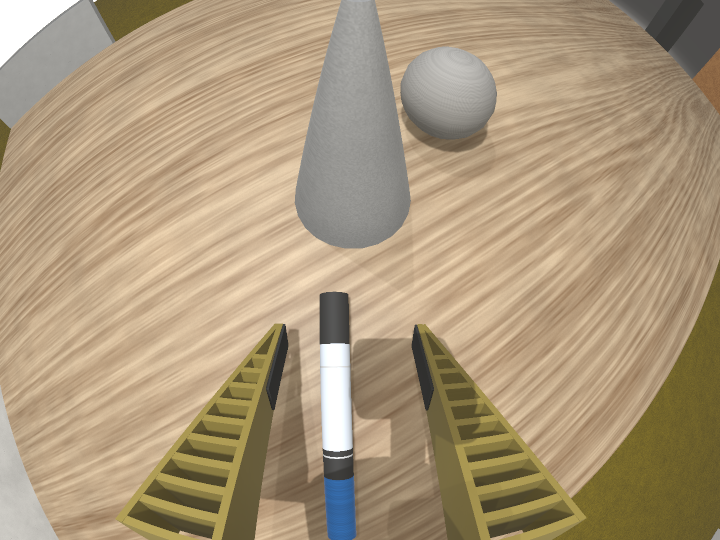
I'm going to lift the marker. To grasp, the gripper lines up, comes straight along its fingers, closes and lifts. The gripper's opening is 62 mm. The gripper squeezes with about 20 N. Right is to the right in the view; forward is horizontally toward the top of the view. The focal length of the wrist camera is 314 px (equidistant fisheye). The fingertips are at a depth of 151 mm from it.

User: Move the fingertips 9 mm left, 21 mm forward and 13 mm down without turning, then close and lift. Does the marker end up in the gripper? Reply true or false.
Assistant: true
